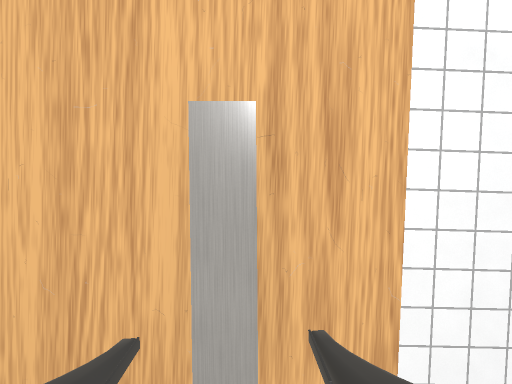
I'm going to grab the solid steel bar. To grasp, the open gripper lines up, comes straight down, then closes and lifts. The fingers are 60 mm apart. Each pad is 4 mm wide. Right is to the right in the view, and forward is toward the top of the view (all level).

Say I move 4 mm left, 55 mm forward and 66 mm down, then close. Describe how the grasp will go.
It swings in the fingers, since they grip too far from its center of mass.

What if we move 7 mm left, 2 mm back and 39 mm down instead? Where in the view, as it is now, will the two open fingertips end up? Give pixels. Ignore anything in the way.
(150, 307) and (279, 302)

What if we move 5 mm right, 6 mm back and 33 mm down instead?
(174, 321) and (307, 315)

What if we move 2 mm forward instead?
(139, 336) and (308, 329)

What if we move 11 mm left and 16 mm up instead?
(89, 366) and (283, 357)
